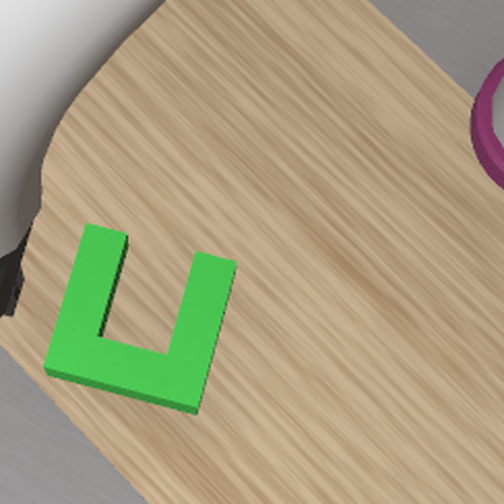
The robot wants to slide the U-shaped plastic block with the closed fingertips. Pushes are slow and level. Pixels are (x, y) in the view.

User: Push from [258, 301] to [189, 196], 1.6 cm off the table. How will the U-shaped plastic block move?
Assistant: It slides, and turns counterclockwise by about 30° (seen from above).

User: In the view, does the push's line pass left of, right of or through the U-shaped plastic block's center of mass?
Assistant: Right of it

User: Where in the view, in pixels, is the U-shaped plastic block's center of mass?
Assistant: [138, 328]

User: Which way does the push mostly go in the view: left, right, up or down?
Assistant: up
